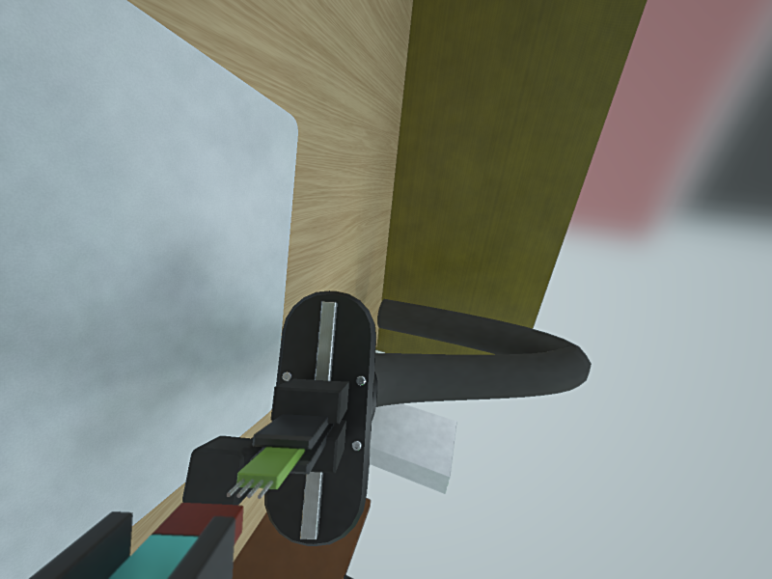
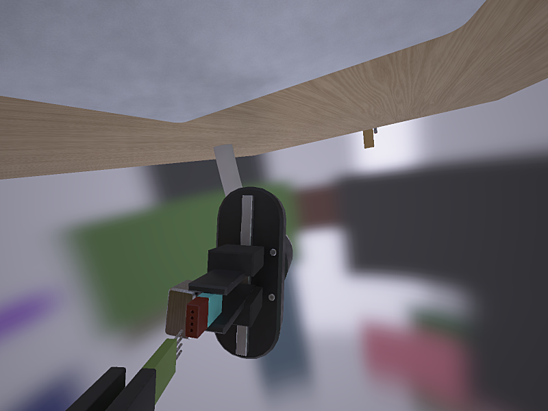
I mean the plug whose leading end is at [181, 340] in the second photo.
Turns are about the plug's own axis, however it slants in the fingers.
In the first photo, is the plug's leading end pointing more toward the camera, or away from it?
Toward
